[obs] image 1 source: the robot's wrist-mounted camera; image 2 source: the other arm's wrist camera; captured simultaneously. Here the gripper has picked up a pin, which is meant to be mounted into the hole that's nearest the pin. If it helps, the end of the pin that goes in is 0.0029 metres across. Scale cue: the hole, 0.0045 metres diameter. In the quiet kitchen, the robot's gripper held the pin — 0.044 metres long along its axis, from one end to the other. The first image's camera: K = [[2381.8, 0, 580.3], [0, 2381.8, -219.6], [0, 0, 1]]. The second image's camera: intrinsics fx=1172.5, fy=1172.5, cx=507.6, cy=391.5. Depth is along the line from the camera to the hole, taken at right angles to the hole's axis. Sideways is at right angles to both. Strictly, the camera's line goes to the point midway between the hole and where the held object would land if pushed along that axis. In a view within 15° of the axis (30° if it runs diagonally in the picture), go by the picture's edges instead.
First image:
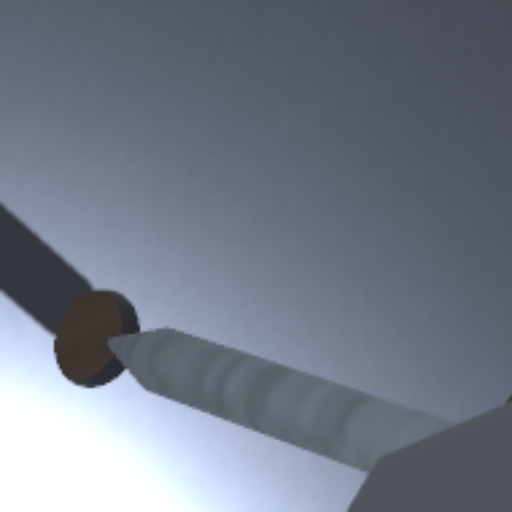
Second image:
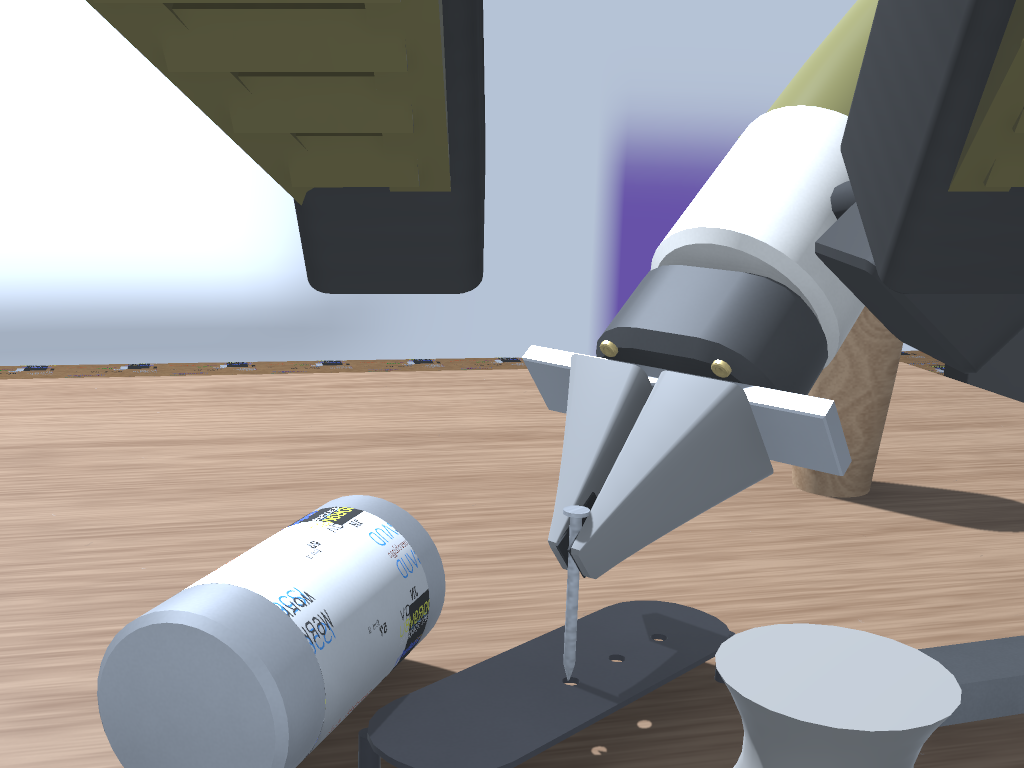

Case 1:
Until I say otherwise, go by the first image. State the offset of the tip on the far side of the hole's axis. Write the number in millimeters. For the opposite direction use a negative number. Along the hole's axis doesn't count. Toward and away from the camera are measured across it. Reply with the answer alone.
0.7

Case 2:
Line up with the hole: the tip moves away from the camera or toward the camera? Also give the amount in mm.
0.7 mm toward

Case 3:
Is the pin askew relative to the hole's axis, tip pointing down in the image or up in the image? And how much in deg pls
0°

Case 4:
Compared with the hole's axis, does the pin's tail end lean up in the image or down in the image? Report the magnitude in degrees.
0°
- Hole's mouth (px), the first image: (97, 338)
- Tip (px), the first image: (111, 342)
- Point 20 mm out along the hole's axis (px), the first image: (358, 430)
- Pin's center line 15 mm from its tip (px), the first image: (300, 409)
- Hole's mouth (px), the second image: (571, 681)
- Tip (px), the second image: (568, 680)
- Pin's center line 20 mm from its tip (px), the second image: (572, 604)
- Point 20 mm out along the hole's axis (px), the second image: (574, 605)
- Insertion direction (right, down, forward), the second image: [-0.03, 0.98, 0.22]
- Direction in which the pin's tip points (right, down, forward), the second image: [-0.03, 0.98, 0.22]
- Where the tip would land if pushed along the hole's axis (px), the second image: (568, 680)
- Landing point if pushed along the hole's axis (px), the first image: (109, 341)

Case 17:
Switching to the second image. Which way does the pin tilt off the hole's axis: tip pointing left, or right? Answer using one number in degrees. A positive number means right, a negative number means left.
0
